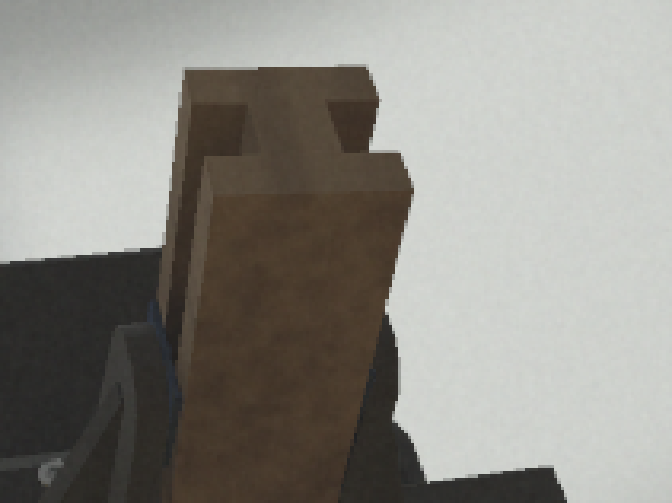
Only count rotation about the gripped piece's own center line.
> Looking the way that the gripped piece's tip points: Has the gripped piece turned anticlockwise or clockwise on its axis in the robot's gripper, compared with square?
anticlockwise
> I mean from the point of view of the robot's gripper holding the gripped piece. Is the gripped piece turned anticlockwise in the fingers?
yes
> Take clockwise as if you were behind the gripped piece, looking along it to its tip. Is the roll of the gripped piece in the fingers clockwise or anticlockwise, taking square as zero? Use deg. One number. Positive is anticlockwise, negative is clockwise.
5
